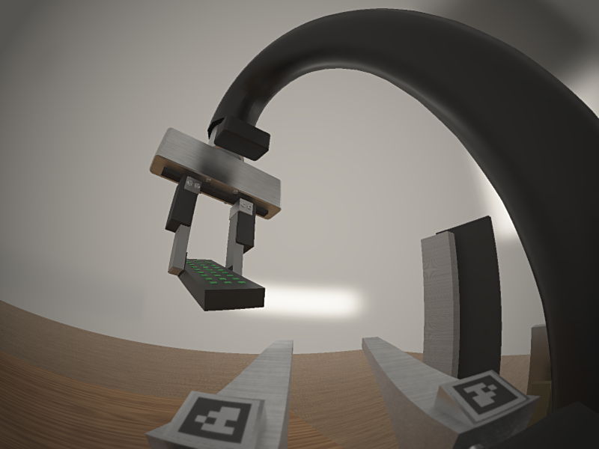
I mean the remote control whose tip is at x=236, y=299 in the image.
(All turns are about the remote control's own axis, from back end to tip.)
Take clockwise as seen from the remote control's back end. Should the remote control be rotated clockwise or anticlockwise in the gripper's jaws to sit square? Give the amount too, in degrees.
13° anticlockwise
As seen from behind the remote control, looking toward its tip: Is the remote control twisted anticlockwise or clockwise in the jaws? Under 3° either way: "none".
clockwise
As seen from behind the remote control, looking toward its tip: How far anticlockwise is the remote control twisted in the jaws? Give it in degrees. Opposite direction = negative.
-13
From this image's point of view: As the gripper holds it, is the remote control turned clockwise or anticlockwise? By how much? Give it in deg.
13° anticlockwise
